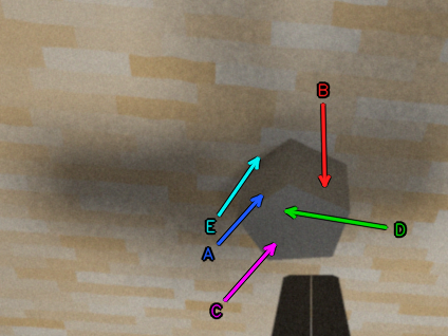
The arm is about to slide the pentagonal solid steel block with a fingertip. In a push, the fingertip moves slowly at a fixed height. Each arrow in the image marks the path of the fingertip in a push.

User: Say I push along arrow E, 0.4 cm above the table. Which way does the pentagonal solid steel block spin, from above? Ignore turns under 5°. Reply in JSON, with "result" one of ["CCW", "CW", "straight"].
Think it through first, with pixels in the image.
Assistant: The push goes from [219, 214] to [257, 158].
In the image, it goes mostly up.
The center of mass is at [296, 203]. Projected to the push's height, it's at [296, 187].
The push's line passes left of the center of mass.
Pushing up, left of the center of mass, turns it clockwise.
Answer: {"result": "CW"}
